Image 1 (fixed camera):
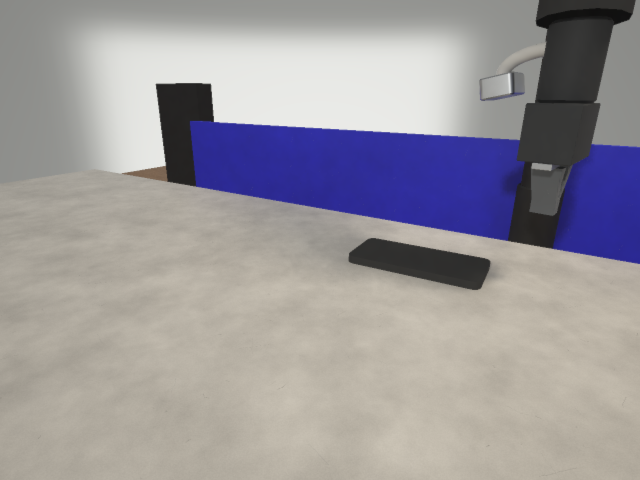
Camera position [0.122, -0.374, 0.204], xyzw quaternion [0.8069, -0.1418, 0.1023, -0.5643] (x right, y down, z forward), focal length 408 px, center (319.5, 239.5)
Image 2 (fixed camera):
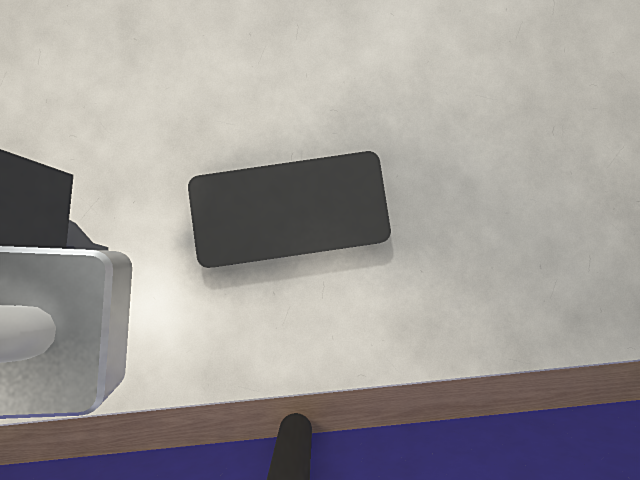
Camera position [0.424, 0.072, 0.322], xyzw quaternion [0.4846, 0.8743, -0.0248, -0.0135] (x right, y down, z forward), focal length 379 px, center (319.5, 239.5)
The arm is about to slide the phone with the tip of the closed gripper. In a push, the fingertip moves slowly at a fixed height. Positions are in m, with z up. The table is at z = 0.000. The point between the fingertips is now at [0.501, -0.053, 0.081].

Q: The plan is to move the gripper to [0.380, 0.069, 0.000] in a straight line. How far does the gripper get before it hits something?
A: About 0.167 m
